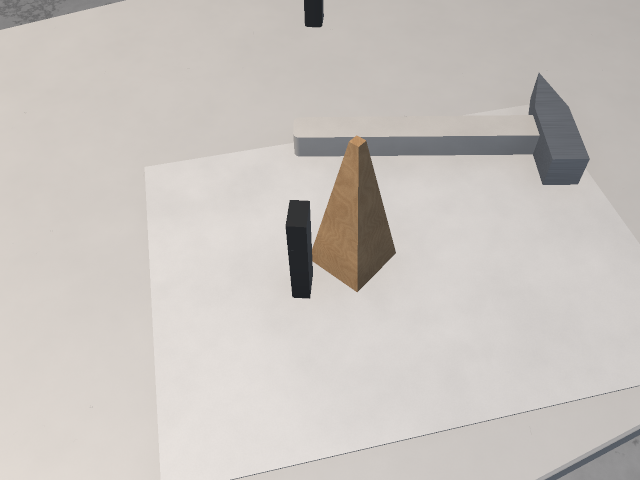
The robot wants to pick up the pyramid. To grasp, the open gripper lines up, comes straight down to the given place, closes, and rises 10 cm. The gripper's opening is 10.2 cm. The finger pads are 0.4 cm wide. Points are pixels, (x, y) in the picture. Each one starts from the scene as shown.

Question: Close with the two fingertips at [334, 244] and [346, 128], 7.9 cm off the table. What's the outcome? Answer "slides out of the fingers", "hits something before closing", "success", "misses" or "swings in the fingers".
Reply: slides out of the fingers

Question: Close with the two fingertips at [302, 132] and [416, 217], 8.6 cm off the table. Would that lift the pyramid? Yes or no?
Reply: Yes

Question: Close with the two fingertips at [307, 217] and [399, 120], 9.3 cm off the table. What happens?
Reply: It's held firmly, and lifts cleanly.

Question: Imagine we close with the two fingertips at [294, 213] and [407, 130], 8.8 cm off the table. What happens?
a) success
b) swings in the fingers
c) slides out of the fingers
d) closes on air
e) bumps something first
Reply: a

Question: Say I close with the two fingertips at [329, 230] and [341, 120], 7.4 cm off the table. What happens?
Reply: A finger catches its edge, and pushes it aside.

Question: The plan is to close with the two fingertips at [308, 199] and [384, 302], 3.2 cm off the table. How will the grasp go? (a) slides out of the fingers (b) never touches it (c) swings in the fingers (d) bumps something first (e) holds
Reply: a

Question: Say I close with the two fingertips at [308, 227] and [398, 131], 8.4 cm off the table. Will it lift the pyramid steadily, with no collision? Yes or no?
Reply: Yes

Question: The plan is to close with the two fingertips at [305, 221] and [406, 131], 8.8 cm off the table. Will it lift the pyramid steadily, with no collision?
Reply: Yes
